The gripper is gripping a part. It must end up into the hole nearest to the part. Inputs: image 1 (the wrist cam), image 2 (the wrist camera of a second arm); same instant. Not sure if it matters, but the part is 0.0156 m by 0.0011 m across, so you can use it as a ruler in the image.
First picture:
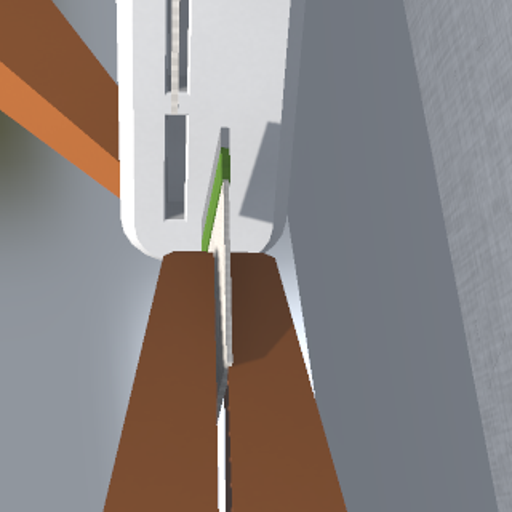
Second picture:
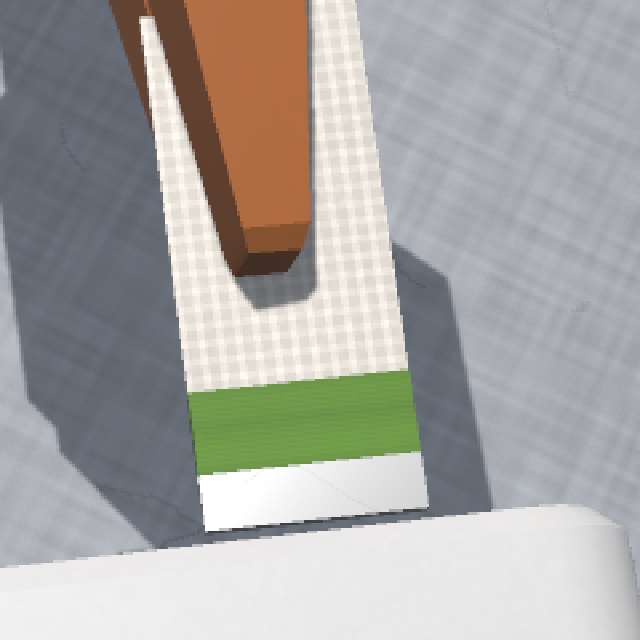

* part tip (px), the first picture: [215, 175]
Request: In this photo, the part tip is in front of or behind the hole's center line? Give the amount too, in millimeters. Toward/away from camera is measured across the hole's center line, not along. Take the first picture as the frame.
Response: 1.5 mm in front
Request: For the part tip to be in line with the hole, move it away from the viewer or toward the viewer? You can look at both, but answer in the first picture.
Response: away
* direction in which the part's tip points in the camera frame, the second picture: [0.11, 0.98, -0.16]
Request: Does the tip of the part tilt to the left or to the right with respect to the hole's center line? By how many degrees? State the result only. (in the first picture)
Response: 0°
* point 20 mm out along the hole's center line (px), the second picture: [316, 261]
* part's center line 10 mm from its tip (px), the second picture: [297, 383]
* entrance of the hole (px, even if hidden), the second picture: [365, 543]
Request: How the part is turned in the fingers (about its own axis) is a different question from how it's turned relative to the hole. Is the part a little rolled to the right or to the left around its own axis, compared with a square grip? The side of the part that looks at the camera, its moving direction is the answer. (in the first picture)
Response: right
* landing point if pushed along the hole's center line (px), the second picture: [323, 562]
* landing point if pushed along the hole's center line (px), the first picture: [214, 161]
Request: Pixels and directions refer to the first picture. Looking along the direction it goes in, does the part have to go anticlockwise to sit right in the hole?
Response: Yes
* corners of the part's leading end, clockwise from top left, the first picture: [220, 126], [229, 127], [209, 221], [201, 220]
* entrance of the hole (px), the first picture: [176, 170]
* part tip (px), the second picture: [316, 521]
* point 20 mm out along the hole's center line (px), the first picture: [173, 274]
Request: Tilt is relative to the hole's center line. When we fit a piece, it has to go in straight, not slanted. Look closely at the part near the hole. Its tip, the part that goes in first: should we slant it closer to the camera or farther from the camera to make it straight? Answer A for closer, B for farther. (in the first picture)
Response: B
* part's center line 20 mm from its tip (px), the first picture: [216, 287]
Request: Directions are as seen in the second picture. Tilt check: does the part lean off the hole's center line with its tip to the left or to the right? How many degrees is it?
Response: 2° left
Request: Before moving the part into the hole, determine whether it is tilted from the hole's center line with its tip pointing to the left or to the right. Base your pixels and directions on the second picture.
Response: left
